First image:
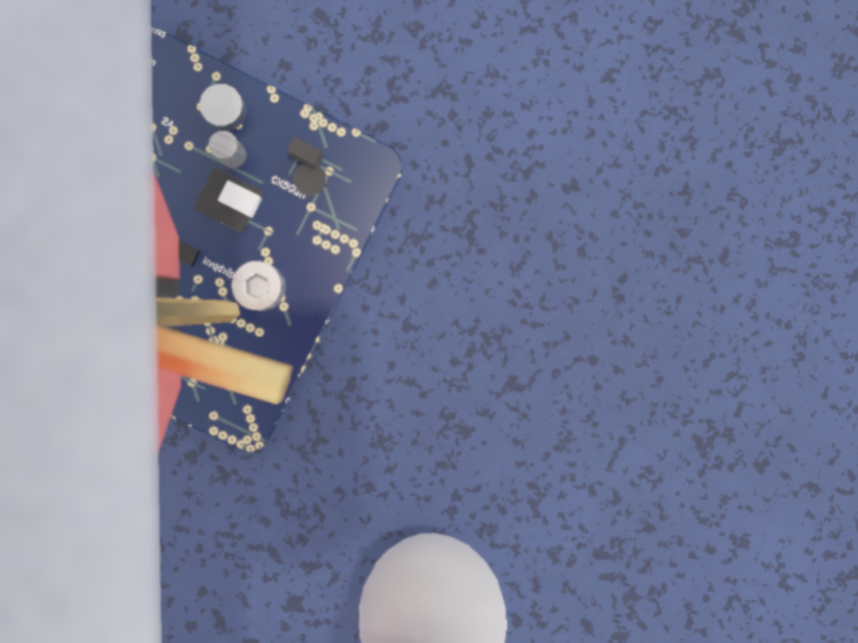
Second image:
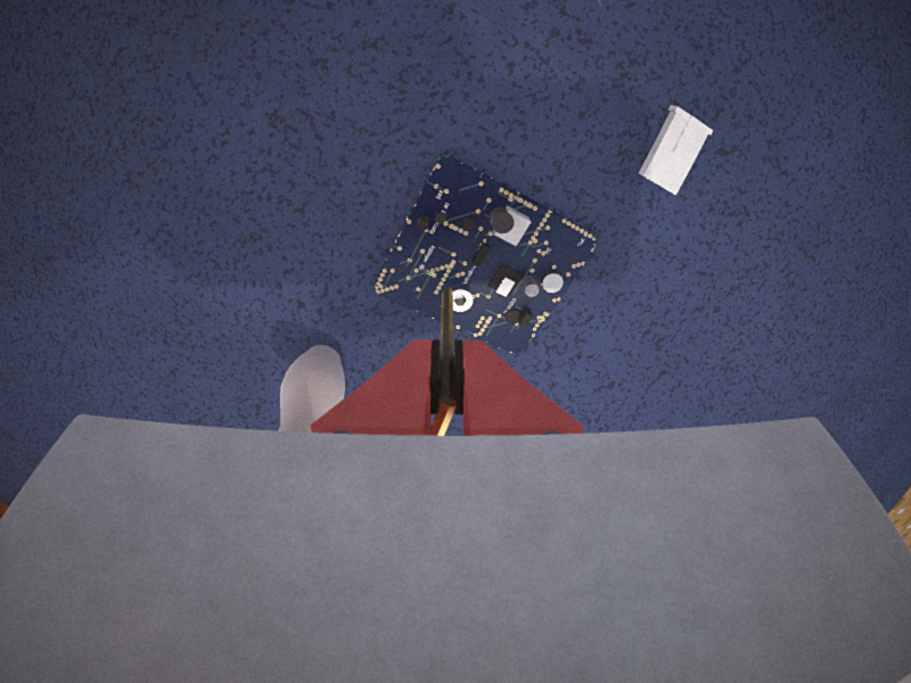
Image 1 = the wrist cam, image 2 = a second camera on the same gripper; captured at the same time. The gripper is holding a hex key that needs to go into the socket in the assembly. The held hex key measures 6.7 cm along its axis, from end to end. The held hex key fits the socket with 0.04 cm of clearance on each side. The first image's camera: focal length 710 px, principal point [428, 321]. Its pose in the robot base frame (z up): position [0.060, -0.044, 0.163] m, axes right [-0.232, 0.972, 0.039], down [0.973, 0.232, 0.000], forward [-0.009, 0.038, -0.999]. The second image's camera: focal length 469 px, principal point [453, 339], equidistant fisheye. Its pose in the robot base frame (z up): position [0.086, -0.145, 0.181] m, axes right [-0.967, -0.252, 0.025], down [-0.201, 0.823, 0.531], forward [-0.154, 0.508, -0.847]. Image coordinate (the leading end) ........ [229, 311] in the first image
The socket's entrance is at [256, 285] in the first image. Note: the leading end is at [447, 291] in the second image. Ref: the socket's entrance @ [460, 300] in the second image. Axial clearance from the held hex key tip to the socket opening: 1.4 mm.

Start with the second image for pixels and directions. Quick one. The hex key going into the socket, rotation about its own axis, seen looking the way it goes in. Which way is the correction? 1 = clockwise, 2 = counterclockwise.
1

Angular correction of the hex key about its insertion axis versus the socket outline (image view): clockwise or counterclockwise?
clockwise

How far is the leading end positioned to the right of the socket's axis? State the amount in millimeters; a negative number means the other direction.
-4.4

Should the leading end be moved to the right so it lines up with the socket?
yes

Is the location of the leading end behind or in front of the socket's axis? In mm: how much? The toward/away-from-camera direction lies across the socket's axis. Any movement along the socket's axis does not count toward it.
4.8 mm in front

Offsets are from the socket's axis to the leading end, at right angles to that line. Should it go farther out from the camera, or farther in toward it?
Farther out from the camera, 4.8 mm.

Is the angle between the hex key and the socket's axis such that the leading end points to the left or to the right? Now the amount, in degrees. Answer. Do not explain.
1° right

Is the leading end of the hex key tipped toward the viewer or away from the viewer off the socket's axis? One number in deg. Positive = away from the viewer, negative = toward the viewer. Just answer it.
1
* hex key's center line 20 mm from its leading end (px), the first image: [196, 311]
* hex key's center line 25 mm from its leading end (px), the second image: [447, 325]
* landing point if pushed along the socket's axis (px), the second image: [447, 289]
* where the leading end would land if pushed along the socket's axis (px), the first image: [231, 311]
